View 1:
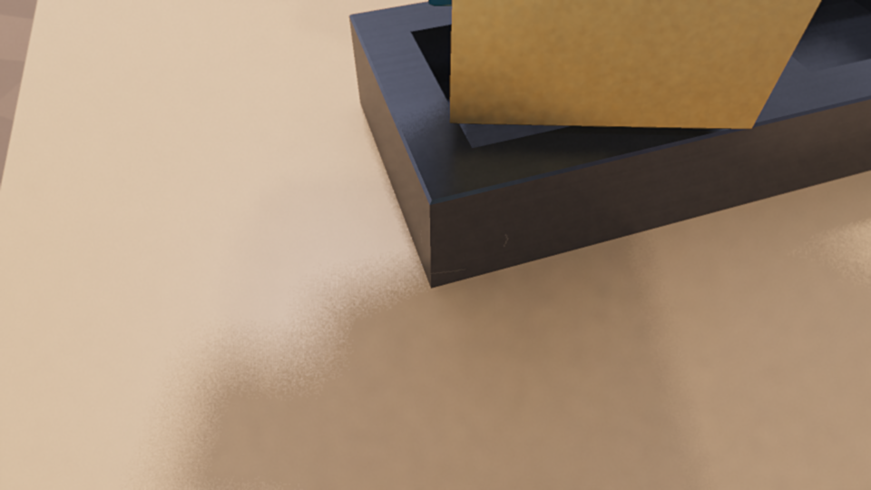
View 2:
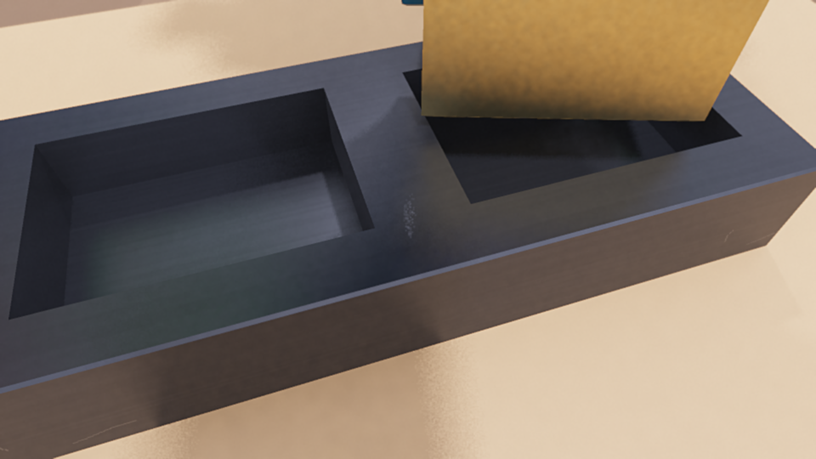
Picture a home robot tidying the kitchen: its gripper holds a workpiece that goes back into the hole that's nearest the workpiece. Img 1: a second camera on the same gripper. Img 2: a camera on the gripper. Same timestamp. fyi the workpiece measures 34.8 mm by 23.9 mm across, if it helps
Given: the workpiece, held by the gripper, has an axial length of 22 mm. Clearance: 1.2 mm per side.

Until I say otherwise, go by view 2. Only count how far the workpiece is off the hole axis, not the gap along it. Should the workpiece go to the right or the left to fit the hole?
It should go to the right.
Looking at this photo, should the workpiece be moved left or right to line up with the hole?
It should be moved right.
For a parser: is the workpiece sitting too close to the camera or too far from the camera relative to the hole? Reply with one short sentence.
It is too far from the camera.
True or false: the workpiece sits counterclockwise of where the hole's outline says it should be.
False.
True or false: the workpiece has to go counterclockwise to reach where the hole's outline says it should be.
True.
